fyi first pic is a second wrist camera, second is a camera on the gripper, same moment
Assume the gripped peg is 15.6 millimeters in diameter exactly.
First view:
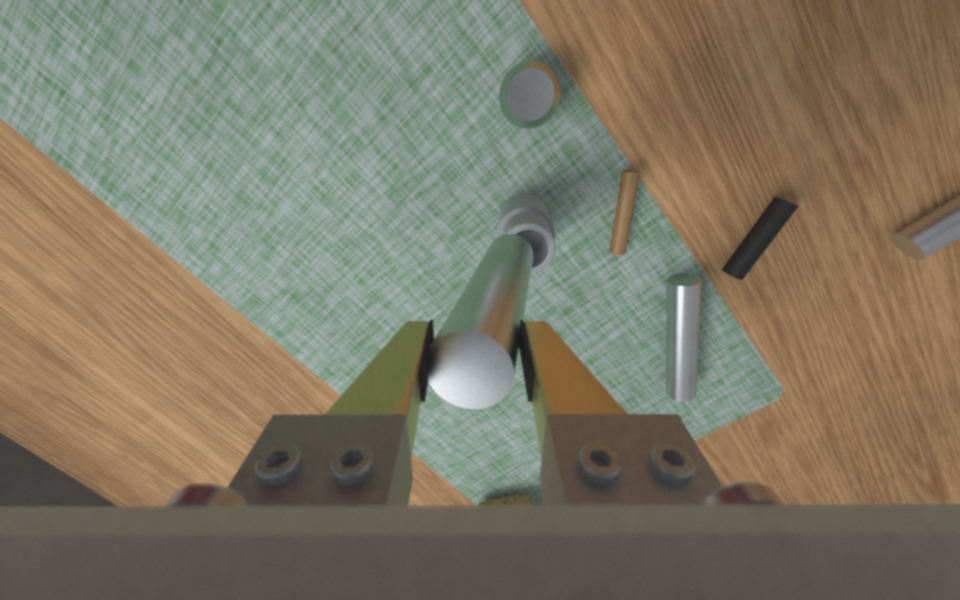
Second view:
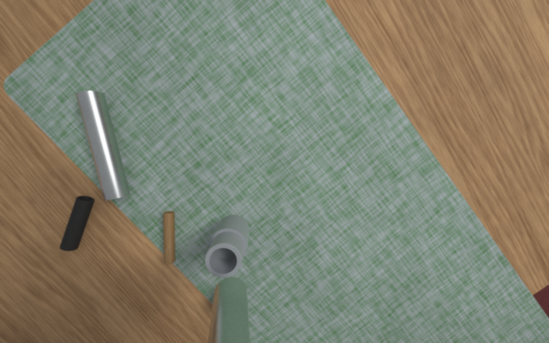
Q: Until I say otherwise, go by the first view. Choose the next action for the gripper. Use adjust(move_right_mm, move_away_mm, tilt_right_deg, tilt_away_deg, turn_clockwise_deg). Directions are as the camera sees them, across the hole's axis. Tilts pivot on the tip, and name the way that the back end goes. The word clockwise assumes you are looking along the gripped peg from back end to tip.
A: adjust(6.6, 5.3, 6, 5, 0)
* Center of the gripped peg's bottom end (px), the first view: (510, 256)
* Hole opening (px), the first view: (527, 249)
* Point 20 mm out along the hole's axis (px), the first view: (530, 268)
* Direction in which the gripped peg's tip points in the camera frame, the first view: [0.17, -0.37, 0.91]
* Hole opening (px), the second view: (223, 261)
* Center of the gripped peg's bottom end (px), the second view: (230, 291)
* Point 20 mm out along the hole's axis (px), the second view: (216, 282)
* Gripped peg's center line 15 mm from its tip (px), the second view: (229, 316)
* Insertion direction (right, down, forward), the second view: [-0.06, -0.12, 0.99]
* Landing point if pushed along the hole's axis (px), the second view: (235, 268)
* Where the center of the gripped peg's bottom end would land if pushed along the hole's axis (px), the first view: (509, 238)
